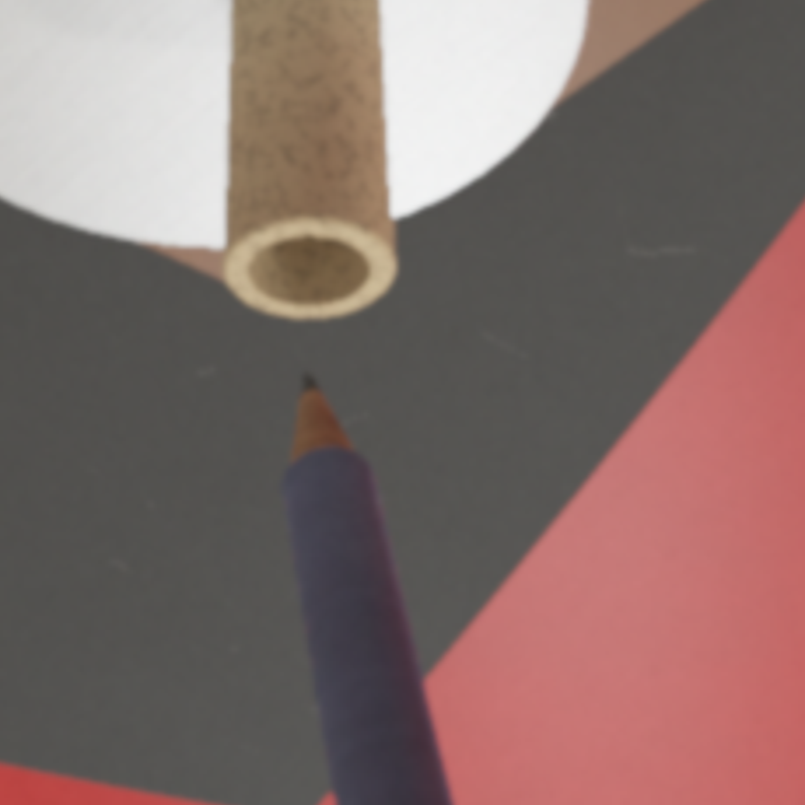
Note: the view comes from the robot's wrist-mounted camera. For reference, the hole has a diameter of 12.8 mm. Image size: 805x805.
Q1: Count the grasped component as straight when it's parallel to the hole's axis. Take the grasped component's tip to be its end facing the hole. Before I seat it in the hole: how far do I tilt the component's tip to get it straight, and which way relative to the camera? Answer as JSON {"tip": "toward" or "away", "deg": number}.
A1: {"tip": "toward", "deg": 25}

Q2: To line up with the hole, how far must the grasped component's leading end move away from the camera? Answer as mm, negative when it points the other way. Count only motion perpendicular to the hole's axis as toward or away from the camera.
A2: 7.7

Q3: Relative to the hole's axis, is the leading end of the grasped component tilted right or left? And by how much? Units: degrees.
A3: Left, 6°

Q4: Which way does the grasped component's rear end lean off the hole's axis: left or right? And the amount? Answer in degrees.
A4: Right, 6°
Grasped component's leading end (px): (307, 376)
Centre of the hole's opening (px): (309, 271)
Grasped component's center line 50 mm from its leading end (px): (384, 758)
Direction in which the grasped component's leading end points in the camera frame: [-0.16, -0.43, 0.89]
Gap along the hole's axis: 17.4 mm
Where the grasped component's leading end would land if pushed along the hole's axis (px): (305, 227)
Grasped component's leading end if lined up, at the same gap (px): (311, 417)
